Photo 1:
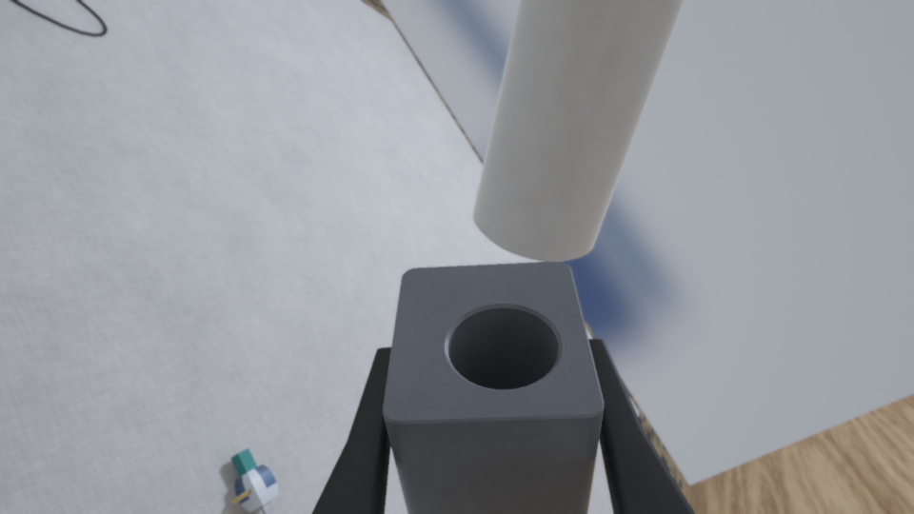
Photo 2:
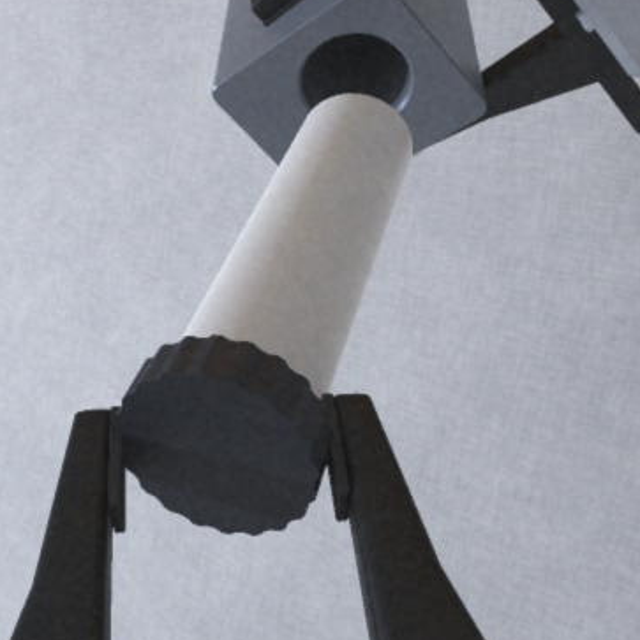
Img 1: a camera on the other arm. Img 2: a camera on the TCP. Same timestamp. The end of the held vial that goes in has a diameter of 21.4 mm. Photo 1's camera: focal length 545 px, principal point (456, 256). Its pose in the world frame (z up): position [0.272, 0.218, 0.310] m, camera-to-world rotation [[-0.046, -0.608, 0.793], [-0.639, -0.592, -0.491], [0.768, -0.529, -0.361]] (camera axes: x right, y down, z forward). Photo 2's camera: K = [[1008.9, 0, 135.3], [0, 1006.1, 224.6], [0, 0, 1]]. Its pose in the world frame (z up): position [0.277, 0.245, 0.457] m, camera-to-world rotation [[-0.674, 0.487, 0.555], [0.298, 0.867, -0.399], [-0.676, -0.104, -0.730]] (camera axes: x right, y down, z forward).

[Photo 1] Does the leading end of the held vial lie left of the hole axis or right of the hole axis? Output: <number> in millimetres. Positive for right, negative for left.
5.7
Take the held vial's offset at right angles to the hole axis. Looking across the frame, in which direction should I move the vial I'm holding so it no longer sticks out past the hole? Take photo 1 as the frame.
To the left.
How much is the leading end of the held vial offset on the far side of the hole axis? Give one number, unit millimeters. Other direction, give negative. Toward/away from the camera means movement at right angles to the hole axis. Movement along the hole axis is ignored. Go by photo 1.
-3.5
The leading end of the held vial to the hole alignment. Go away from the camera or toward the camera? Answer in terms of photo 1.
away
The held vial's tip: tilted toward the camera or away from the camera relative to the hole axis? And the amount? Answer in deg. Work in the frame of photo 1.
toward, 5.8 degrees
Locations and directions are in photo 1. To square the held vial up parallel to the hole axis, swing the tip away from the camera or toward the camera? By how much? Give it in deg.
away, 5.8 degrees
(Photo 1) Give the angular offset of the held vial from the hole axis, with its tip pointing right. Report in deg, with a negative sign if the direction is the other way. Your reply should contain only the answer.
-13.7
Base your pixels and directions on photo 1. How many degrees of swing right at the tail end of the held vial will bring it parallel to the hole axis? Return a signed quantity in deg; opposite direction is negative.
-13.7
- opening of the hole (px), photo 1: (502, 343)
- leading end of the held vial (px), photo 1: (531, 230)
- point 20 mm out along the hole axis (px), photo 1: (500, 271)
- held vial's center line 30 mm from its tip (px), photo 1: (584, 52)
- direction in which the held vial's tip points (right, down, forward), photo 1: [-0.18, 0.82, 0.54]
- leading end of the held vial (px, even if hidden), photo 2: (356, 142)
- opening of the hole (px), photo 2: (355, 82)
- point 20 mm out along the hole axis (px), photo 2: (355, 134)
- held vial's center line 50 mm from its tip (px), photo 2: (290, 286)
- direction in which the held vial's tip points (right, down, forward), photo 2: [0.37, -0.51, 0.78]
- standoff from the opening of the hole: 32.1 mm
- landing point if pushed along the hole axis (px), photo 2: (355, 56)
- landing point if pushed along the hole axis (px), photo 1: (529, 356)
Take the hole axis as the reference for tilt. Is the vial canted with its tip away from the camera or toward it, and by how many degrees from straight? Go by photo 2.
Tip away from the camera, 9.0°
